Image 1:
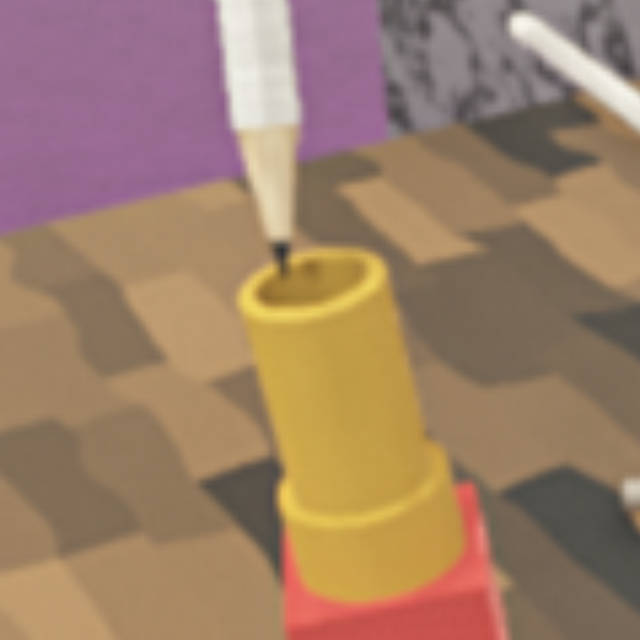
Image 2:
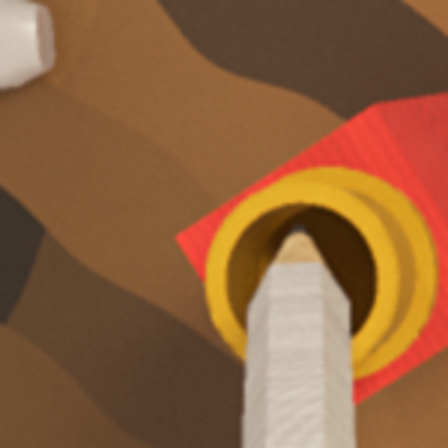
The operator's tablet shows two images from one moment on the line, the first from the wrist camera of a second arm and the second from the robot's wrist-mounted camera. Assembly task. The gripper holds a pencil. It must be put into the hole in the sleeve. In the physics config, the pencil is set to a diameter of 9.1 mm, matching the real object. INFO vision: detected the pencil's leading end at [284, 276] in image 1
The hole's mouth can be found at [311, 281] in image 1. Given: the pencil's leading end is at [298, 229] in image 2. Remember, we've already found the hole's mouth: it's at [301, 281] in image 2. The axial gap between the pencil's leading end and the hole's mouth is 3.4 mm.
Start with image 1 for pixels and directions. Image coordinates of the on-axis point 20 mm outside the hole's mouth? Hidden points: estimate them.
[274, 139]
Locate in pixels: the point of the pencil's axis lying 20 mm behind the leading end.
[266, 117]
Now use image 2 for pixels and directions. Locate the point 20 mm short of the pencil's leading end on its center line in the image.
[298, 309]
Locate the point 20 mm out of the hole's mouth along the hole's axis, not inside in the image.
[279, 285]
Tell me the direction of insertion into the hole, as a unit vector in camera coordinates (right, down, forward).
[0.10, -0.21, 0.97]
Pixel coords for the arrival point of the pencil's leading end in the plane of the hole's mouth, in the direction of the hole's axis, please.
[302, 229]
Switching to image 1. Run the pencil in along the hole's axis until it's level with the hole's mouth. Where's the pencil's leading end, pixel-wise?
[290, 300]
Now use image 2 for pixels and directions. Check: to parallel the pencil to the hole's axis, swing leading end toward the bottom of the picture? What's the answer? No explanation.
Yes
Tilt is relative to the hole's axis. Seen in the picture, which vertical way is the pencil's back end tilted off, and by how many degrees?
Down, 21°
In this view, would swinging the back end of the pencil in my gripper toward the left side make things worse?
No
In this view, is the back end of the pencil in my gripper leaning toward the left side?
No
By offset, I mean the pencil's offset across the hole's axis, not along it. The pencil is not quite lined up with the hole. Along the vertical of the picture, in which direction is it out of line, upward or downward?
Upward
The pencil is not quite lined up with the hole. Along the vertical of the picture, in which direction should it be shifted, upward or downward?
Downward
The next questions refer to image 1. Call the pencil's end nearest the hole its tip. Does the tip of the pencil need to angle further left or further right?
Further right
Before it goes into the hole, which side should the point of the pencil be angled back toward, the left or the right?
It should be angled back toward the right.
